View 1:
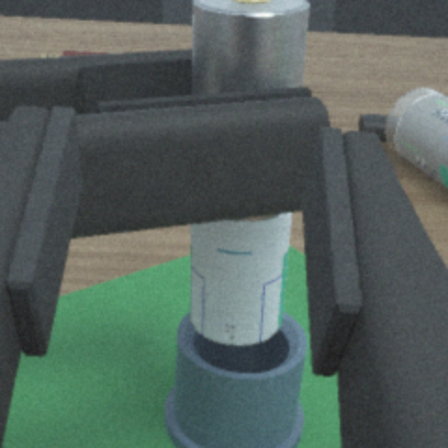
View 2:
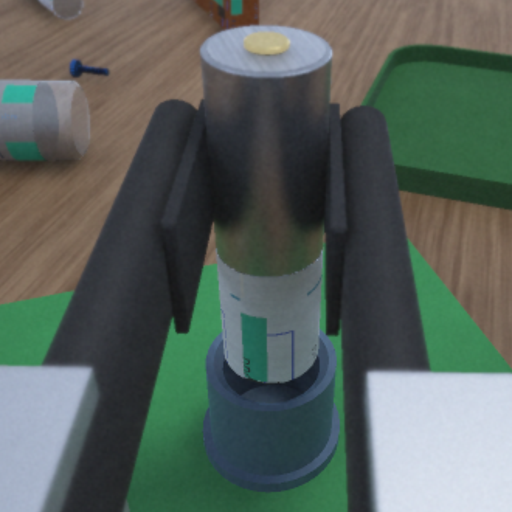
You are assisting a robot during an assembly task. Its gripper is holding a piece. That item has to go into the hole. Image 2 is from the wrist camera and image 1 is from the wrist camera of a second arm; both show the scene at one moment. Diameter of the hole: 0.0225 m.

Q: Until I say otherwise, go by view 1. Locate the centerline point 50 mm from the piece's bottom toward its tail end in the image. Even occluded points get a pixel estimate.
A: (246, 106)
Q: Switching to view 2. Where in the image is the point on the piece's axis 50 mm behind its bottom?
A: (268, 155)
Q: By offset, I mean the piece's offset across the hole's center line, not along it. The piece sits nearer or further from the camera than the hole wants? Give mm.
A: Nearer, 2.0 mm.
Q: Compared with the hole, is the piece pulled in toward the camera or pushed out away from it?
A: Pulled in
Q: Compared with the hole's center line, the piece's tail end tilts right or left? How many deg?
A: 0 degrees
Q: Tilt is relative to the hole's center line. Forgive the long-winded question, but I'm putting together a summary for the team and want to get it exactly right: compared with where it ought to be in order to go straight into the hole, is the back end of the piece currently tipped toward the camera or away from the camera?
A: Toward
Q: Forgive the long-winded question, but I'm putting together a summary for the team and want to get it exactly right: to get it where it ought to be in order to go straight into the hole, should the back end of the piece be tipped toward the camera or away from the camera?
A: Away
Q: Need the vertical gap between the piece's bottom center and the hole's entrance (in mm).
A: 5.6 mm
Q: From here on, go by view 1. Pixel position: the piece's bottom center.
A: (236, 317)
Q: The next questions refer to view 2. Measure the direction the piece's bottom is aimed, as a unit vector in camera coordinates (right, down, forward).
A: [-0.05, 0.81, 0.59]
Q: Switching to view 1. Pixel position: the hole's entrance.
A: (242, 335)
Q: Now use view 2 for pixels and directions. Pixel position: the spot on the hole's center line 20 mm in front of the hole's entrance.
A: (271, 292)
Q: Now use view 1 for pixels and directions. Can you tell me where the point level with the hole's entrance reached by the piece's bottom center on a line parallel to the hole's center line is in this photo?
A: (234, 337)
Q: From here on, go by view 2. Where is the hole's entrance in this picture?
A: (271, 358)
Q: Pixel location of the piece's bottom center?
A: (271, 347)
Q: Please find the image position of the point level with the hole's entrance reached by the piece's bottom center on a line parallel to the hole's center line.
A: (271, 364)
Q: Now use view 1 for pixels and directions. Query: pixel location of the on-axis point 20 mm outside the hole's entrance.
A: (249, 261)
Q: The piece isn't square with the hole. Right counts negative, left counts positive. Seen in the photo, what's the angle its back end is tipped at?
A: 2°
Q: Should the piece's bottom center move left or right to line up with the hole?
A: right
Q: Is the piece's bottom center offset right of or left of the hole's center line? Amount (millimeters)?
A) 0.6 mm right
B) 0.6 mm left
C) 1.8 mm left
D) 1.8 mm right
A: C
